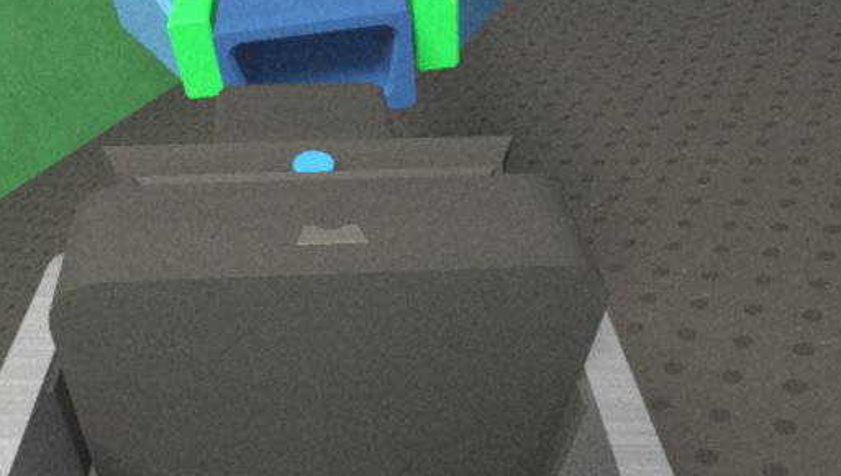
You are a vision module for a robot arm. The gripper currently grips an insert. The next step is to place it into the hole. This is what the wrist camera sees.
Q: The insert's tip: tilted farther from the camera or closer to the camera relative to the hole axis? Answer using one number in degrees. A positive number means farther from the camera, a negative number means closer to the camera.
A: 2
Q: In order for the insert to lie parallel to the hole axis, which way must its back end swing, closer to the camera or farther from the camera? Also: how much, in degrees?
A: 2 degrees farther
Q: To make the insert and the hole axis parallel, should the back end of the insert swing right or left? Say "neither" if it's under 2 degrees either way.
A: left
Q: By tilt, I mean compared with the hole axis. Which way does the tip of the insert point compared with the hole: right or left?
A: Left
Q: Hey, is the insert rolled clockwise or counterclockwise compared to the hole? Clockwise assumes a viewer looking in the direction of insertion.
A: clockwise
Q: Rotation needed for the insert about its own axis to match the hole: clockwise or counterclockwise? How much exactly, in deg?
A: 8 degrees counterclockwise
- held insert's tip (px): (300, 113)
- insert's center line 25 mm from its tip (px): (309, 209)
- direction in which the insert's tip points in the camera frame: [-0.07, -0.66, 0.75]
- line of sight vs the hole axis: 32 degrees
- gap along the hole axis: 12.5 mm
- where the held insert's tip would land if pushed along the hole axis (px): (300, 73)
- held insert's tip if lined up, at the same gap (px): (318, 112)
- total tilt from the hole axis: 3 degrees
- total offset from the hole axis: 3.0 mm
